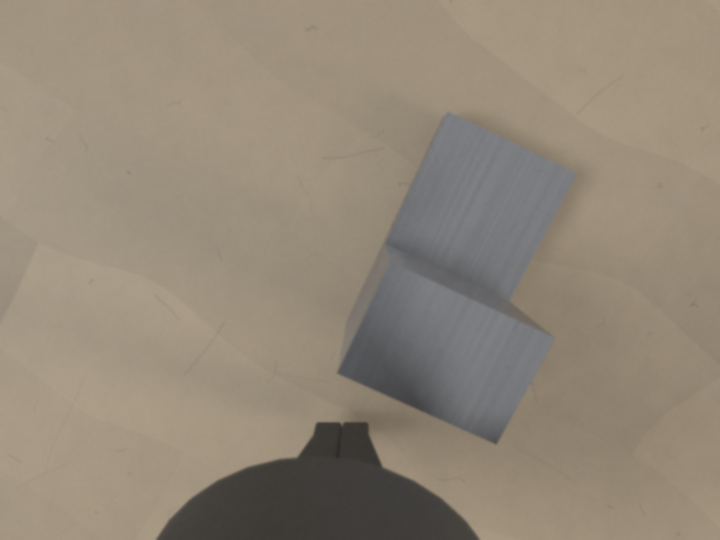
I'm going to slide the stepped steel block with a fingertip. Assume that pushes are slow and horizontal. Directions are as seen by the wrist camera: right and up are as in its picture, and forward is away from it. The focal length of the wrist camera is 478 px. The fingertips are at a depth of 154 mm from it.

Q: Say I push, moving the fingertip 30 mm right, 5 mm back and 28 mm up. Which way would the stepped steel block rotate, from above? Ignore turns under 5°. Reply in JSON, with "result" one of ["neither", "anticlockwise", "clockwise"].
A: {"result": "anticlockwise"}
